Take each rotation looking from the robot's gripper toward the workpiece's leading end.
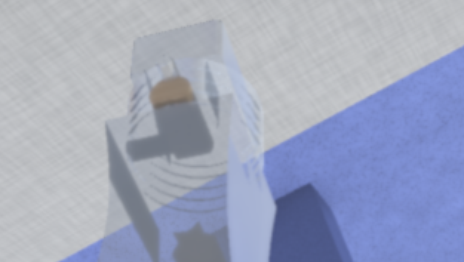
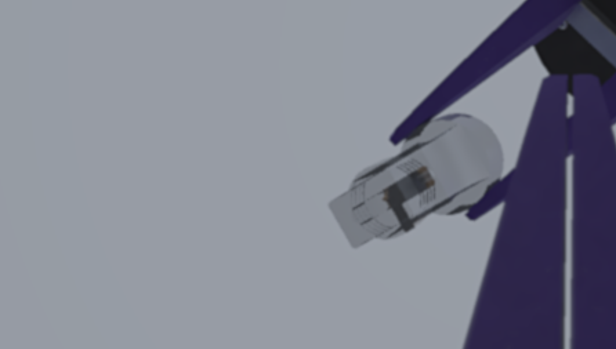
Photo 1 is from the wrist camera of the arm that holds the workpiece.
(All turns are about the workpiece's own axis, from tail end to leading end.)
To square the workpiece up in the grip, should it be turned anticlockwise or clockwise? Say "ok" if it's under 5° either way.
Clockwise

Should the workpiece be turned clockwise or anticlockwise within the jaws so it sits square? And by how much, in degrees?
Clockwise, 16°
